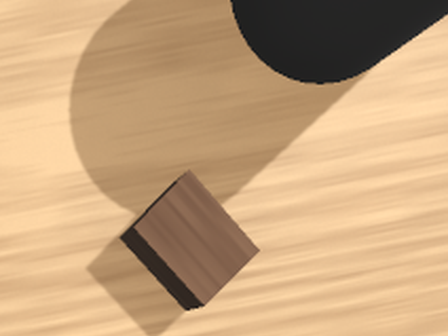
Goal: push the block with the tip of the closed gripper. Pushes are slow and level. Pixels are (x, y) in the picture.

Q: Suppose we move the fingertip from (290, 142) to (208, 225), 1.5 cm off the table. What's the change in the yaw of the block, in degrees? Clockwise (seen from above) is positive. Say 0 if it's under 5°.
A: 0
